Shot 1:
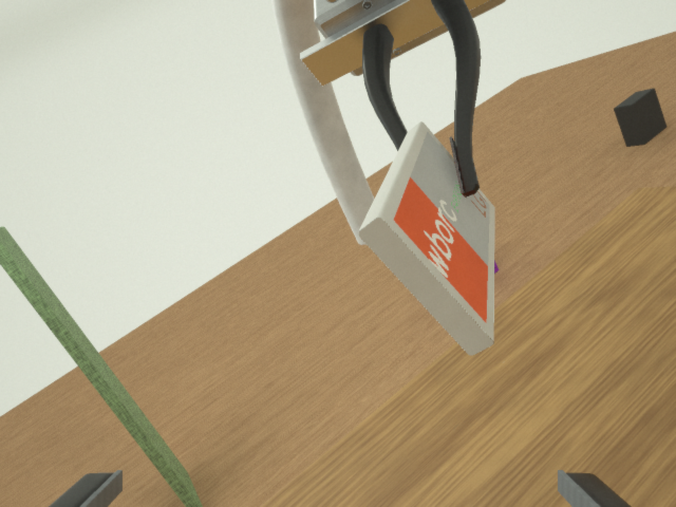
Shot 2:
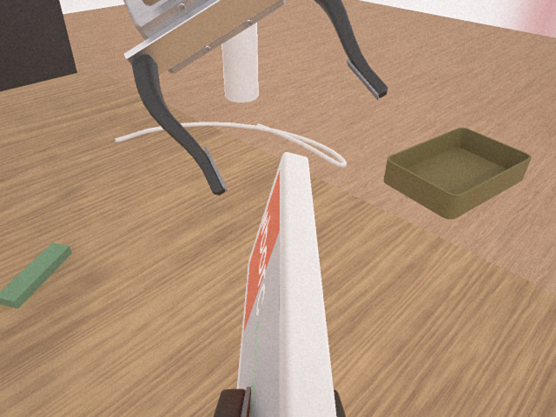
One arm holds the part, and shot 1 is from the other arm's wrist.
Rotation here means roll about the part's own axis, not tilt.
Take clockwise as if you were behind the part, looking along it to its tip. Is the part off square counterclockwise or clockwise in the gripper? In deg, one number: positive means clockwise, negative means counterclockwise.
16
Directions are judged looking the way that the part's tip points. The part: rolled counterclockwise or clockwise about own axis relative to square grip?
Clockwise
